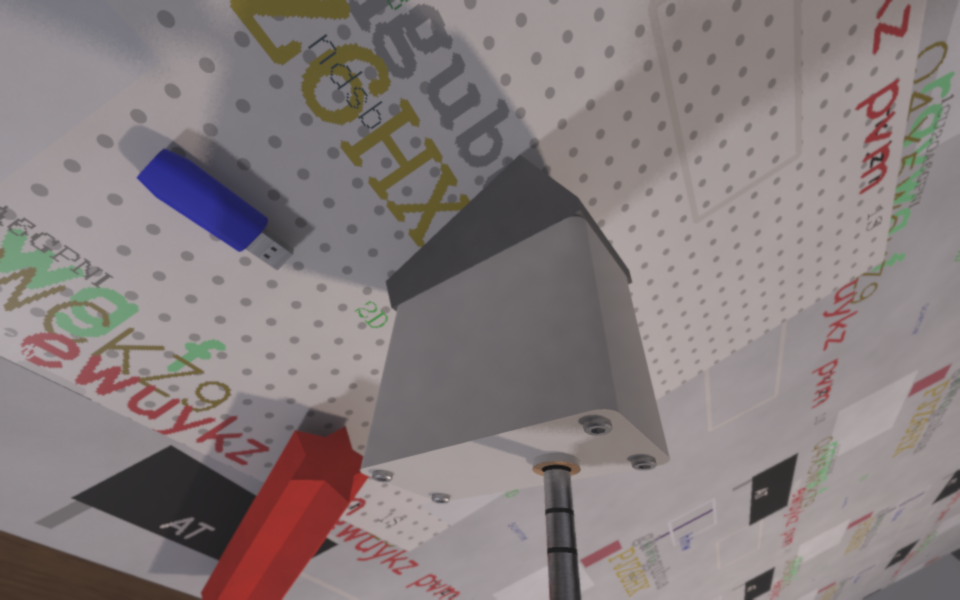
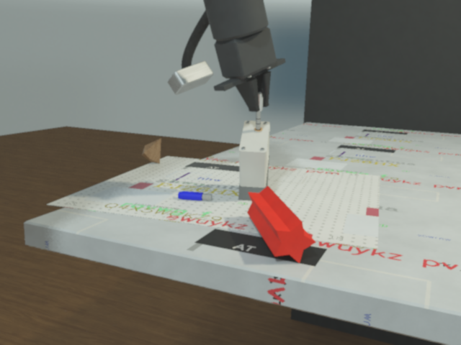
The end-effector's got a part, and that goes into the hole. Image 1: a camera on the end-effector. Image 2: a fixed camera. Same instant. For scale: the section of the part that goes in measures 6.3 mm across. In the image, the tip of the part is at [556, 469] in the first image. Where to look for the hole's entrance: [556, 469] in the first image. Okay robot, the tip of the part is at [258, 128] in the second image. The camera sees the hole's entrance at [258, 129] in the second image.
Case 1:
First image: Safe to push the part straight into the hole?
Yes. It's lined up and straight, so guide it straight in.
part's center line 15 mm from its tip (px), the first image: [561, 541]
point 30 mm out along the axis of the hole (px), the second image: [258, 109]
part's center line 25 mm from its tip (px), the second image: [258, 112]
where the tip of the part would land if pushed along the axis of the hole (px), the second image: [258, 129]
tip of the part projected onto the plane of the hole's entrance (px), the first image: [556, 469]
